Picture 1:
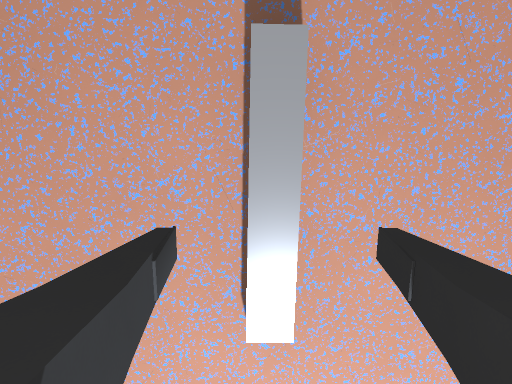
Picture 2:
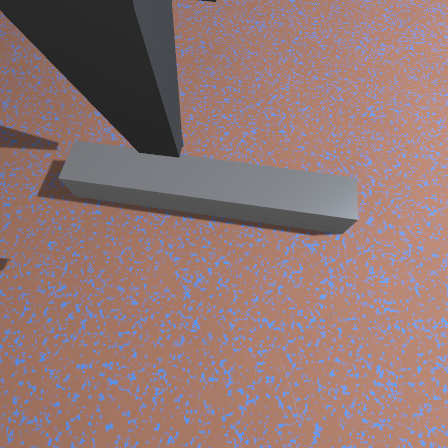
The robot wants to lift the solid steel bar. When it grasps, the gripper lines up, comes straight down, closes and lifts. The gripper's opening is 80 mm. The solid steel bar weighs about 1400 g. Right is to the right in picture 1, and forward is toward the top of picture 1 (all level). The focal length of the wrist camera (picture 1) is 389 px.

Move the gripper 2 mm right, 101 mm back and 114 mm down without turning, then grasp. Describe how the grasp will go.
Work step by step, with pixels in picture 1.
Open fingertips: [214, 315] and [322, 315]
Their height above the table: 5 mm
Way in: clear.
The fingers overlap it by 21 mm from their tips.
Width at the pads: 32 mm
Once gripped, the pads press on it head-on.
Weight: about 1400 g
Center of mass: [273, 194], 95 mm horizontally from the middle of where it's gripped
That's more twist than the pads can resist.
Answer: It swings in the fingers, since they grip too far from its center of mass.
